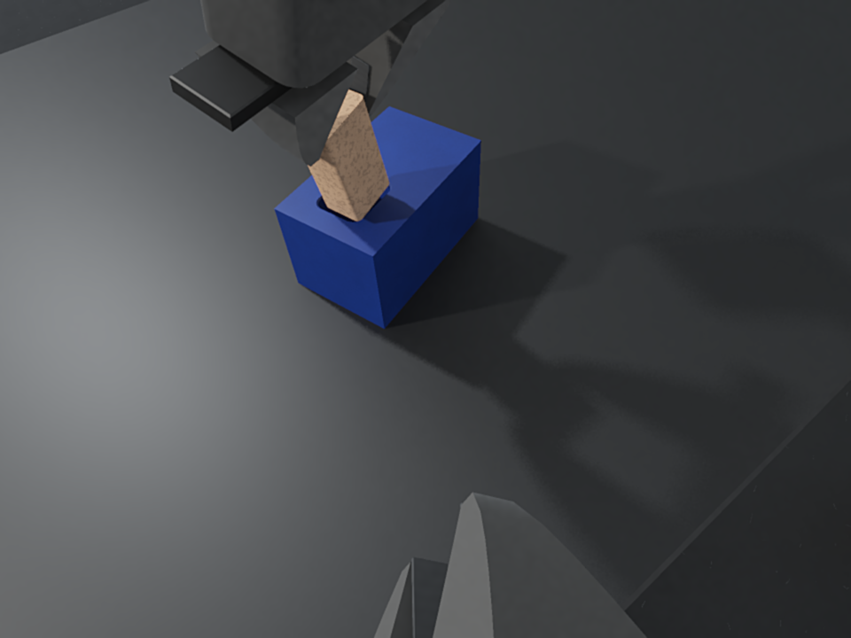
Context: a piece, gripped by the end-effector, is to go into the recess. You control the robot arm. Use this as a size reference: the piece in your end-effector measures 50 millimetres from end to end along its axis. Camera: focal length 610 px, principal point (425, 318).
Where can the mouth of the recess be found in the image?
(354, 194)
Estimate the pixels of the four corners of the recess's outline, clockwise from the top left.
(313, 204), (353, 167), (393, 185), (355, 223)
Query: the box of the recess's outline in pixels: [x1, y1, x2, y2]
[313, 167, 393, 223]
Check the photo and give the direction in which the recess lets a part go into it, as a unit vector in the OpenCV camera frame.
[0.04, 0.59, 0.80]
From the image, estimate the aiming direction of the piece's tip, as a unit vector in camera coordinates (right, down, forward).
[0.15, 0.44, 0.88]
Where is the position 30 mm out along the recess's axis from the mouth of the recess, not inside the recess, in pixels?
(344, 141)
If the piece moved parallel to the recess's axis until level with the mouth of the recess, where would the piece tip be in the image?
(359, 203)
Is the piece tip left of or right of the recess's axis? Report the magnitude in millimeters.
1.8 mm right
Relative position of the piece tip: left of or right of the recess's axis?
Right
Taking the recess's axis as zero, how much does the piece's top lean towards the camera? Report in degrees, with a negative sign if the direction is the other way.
8.6
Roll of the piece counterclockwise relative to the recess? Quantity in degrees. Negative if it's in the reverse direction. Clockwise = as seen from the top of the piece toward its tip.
-0.8
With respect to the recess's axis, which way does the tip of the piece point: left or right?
Right
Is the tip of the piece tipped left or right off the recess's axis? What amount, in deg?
7.8° right
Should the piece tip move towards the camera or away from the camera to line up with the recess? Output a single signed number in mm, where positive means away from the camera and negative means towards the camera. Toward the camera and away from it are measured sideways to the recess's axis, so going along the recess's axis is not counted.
6.7
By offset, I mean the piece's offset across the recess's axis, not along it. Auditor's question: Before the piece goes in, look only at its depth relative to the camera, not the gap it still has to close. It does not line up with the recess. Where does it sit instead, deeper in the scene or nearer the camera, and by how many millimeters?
Nearer the camera, 6.7 mm
